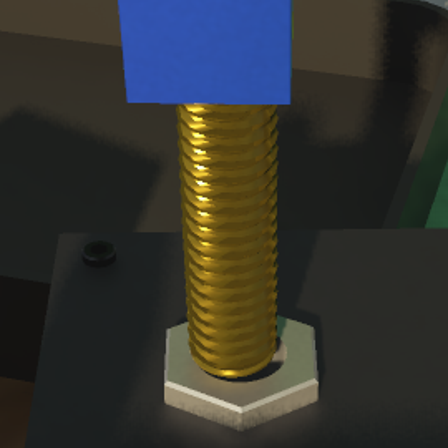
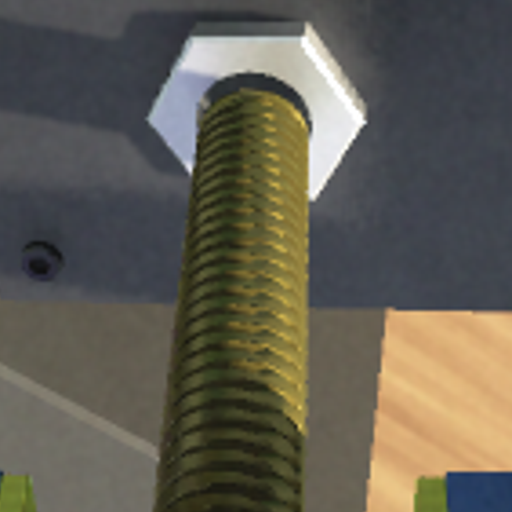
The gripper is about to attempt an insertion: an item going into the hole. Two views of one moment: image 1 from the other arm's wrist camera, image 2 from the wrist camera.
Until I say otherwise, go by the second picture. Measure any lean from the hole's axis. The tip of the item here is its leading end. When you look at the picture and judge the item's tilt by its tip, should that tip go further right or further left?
The tip should go further right.
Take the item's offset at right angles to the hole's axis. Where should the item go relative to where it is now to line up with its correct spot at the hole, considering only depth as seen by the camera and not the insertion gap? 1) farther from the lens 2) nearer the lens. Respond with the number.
2
